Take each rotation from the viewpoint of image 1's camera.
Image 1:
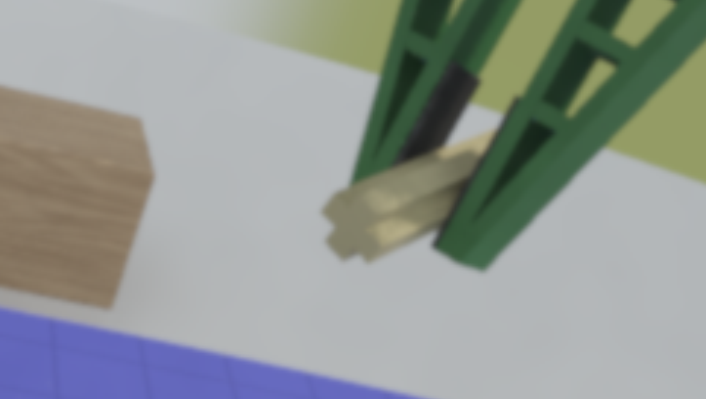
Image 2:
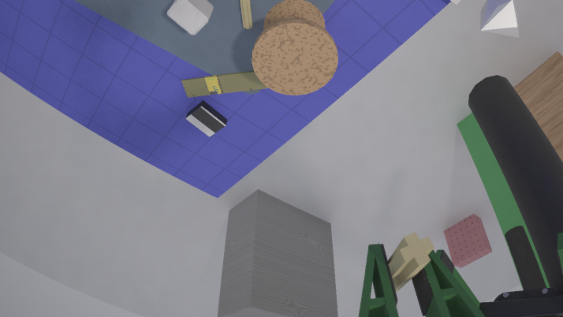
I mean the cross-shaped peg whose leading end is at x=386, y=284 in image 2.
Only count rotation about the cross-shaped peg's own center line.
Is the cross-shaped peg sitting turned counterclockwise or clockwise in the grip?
clockwise

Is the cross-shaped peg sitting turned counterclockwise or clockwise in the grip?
clockwise

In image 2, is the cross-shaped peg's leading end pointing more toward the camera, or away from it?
away

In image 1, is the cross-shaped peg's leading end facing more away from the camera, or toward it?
toward
